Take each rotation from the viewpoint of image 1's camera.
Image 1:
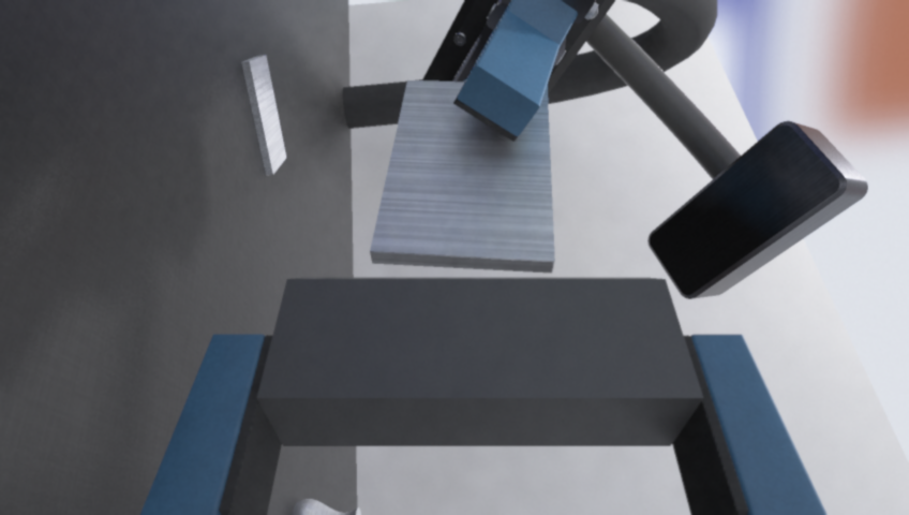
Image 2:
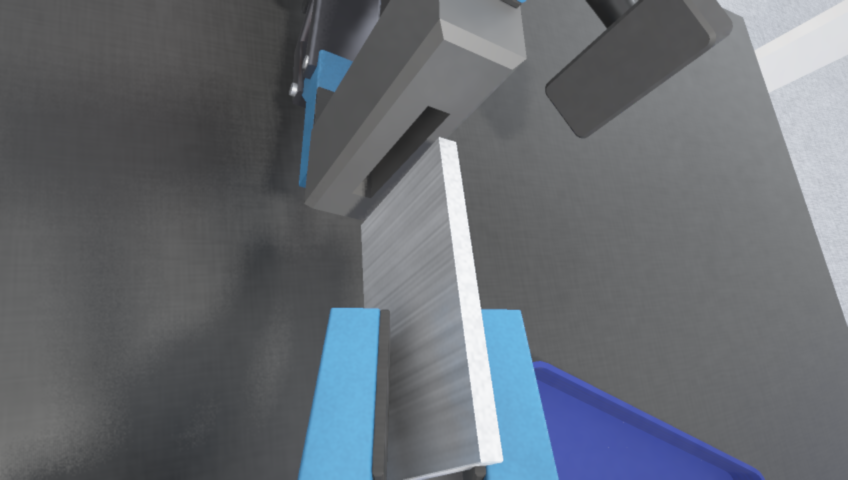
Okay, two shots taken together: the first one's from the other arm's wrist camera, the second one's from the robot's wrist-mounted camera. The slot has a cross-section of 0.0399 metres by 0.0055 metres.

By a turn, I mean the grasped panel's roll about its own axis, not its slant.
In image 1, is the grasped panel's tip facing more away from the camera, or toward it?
toward
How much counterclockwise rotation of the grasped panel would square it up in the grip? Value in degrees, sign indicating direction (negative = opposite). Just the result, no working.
-28.0
